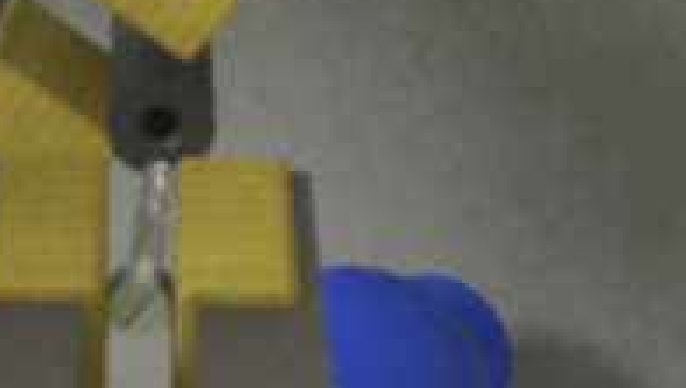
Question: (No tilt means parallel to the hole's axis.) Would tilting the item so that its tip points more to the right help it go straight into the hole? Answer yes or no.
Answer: no
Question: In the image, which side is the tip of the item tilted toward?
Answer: Right
